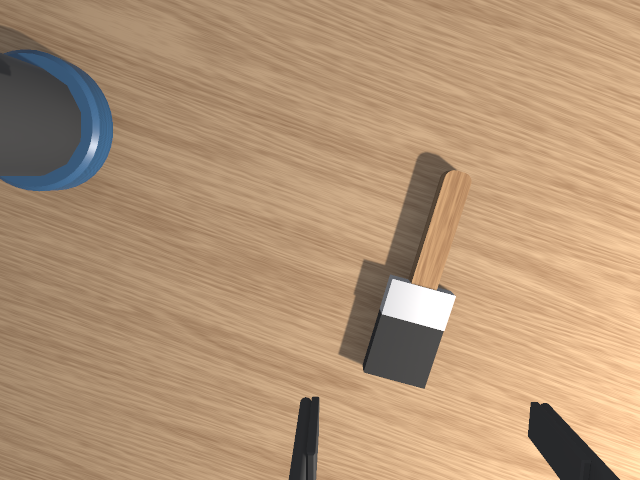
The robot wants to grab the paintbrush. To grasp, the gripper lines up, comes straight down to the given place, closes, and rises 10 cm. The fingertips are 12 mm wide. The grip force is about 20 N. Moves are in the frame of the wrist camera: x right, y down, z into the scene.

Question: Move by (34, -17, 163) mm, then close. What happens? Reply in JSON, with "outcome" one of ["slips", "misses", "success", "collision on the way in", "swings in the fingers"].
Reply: {"outcome": "success"}

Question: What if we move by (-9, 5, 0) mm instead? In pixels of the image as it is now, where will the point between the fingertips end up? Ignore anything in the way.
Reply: (394, 430)

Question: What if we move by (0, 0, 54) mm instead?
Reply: (393, 365)

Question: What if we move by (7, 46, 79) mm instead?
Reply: (399, 441)

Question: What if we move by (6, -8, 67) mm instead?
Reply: (400, 340)

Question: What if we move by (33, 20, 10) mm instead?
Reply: (512, 461)

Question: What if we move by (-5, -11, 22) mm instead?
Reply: (395, 361)
